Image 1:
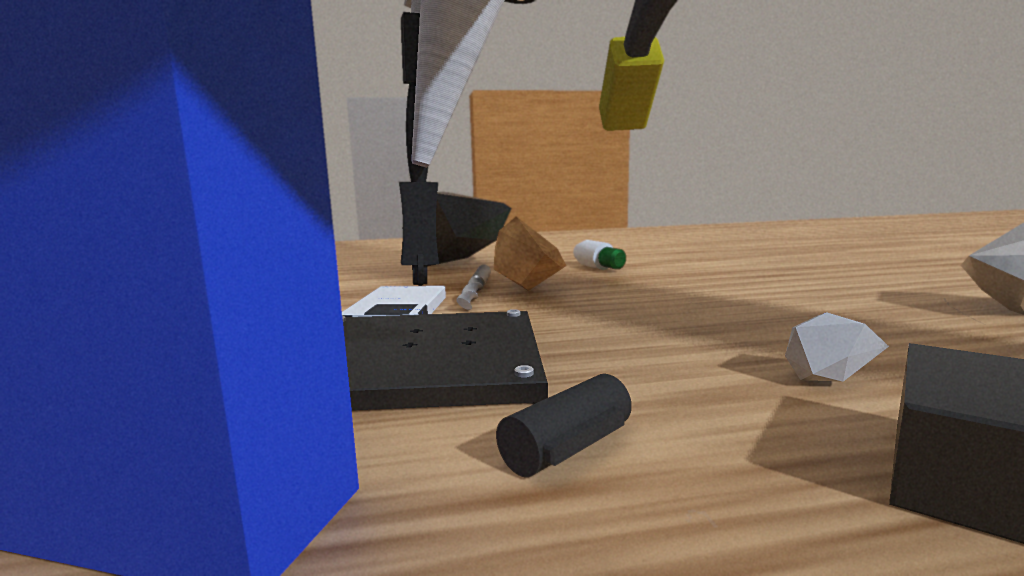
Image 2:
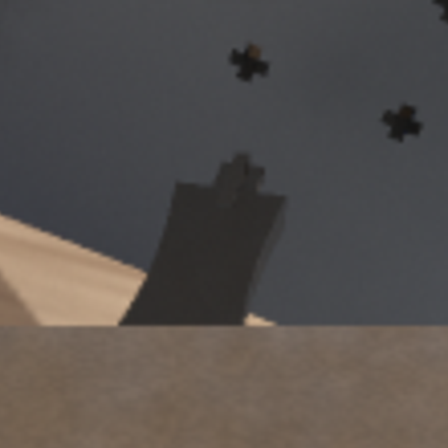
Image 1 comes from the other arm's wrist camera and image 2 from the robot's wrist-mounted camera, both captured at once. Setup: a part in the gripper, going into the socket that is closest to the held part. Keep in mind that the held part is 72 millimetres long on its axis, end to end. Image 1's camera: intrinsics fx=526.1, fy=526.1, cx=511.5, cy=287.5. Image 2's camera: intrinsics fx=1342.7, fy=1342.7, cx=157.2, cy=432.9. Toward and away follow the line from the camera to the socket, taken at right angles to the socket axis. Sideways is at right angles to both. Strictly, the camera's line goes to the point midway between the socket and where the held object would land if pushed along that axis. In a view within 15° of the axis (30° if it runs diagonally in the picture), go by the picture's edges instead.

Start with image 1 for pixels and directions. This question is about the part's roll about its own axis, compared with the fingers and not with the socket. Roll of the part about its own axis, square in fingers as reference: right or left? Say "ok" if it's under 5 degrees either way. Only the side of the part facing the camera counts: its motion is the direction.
ok
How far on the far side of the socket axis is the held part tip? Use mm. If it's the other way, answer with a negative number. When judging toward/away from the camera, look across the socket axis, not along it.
-1.3
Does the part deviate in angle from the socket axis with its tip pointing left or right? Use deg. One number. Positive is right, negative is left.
-3
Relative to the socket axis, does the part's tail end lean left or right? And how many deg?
3 degrees right
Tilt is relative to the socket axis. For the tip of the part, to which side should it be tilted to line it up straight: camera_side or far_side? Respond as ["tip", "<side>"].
["tip", "camera_side"]
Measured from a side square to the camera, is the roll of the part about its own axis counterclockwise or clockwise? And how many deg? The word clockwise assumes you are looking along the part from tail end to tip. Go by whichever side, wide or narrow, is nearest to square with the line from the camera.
Unclear from this view: probably between 9 degrees clockwise and 23 degrees counterclockwise. I'd look again from closer, or from another side.
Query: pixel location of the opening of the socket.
[409, 344]
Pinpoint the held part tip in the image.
[420, 284]
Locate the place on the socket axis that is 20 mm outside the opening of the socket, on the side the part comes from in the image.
[405, 280]
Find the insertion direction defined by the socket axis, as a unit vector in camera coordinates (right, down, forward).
[0.02, 0.98, 0.22]
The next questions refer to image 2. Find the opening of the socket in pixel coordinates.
[249, 63]
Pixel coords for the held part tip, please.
[242, 170]
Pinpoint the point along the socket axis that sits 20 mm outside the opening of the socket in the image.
[201, 154]
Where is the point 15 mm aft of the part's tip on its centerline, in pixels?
[210, 259]
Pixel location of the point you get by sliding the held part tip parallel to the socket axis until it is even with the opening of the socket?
[284, 82]
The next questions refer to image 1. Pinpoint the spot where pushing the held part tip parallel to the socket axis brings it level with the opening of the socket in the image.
[423, 345]
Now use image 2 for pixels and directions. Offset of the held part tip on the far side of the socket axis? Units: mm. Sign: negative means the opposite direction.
0.2
